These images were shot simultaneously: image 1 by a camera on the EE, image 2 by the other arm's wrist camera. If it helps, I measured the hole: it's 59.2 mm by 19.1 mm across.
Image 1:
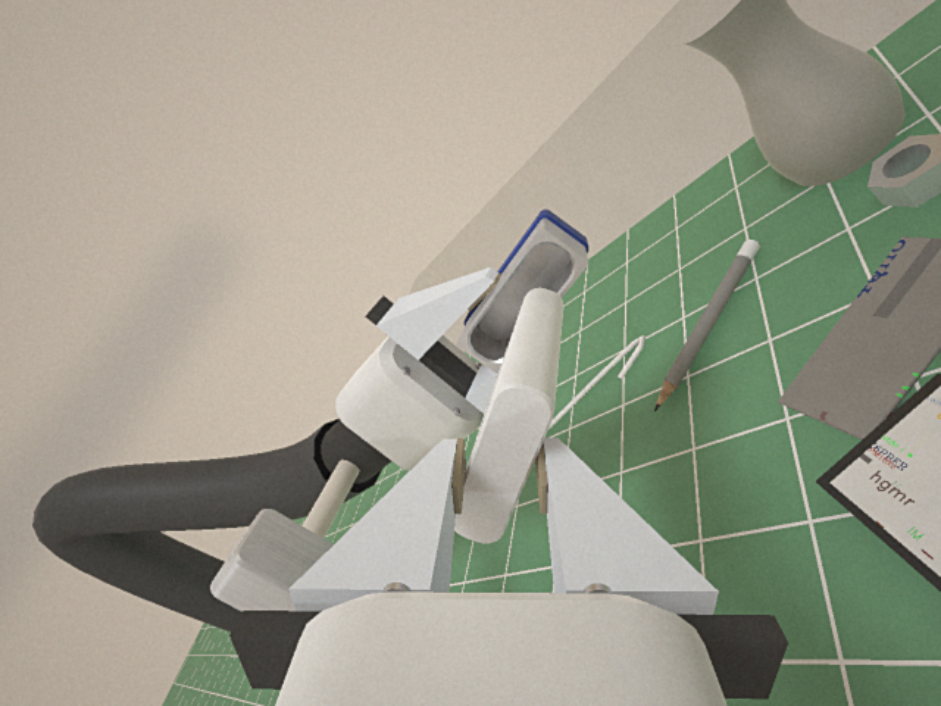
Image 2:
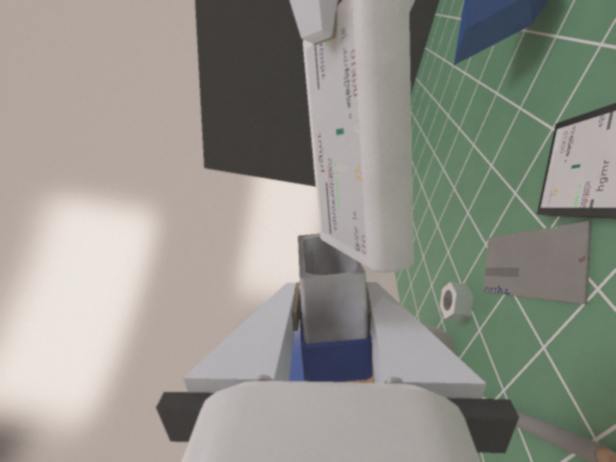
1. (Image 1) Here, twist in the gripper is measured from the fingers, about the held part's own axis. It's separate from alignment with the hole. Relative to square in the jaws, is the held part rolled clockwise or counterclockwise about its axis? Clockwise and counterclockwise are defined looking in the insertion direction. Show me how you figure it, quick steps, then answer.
Across its tip, its midline runs from [510, 343] to [543, 354]
Square in the fingers, that would run from [509, 348] to [544, 349]
So it's rolled about 19° clockwise
Final answer: clockwise
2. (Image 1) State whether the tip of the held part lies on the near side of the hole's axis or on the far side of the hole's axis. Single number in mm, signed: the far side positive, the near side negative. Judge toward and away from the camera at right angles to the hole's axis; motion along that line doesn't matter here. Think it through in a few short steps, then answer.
Image 1: tip at [527, 348], hole at [518, 306]
Image 2: tip at [360, 249], hole at [324, 250]
Let g be the gap along the axis, d the offset away from image 1's camera, and s the offset to the right in image 1
s ≈ 7.0 mm
In image 1 it looks 17.1 mm out along the axis: 0.33 g + 0.94 d - 0.05 s = 17.1
In image 2 it looks -0.6 mm out along the axis: 0.96 g - 0.25 d + 0.15 s = -0.6
Solving: g = 2.9 mm, d = 17.6 mm
Final answer: 17.6
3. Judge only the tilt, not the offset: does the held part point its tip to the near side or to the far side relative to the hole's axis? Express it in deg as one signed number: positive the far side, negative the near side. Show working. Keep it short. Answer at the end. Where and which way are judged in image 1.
If it were straight, the held part would be seen about 24° from end-on
It's seen about 24° from end-on
Its tail end leans 24 - 24 = 0°
Final answer: 0
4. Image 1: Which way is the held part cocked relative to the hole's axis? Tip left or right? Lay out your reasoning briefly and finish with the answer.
Tip at [527, 348]
50 mm back along its center line: [513, 406]
If it were straight, that would be at [517, 406]
The difference has a component of 4.5 px left
At about 2.91 px/mm, that's 4.5 / 2.91 = 1.5 mm
Its tail end leans asin(1.5 / 50) = 2° that way, so its tip points right
Final answer: right
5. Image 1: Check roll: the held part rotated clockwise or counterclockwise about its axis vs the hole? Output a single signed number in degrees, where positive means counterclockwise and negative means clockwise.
18
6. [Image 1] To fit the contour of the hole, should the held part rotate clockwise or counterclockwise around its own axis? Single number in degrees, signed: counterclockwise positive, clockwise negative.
-18
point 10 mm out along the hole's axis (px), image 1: [516, 314]
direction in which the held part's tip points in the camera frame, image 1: [0.19, -0.40, 0.90]
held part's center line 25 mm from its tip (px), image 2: [356, 190]
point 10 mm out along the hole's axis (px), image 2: [323, 228]
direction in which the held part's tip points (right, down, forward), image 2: [0.09, 0.97, 0.24]
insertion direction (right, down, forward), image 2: [0.07, 0.97, 0.22]
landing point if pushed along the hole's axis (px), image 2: [360, 256]
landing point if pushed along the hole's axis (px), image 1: [527, 346]
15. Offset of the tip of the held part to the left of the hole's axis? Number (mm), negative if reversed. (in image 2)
-15.4
